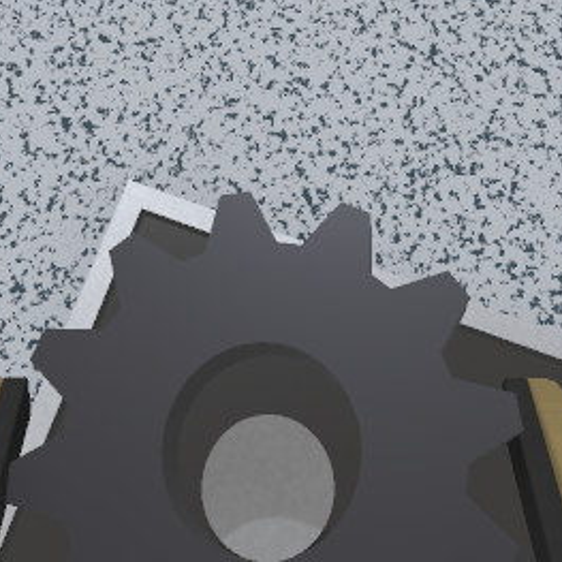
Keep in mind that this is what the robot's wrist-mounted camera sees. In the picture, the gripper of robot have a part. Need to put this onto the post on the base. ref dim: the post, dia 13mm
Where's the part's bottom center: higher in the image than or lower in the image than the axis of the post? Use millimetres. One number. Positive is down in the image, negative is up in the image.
-2.0
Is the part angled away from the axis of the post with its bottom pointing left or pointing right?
right
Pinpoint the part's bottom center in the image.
(270,454)
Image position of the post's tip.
(268,486)
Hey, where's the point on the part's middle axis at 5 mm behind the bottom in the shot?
(264,450)
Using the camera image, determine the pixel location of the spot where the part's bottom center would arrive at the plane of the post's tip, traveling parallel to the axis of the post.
(269,464)
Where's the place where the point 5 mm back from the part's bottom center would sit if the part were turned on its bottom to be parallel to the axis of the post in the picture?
(270,450)
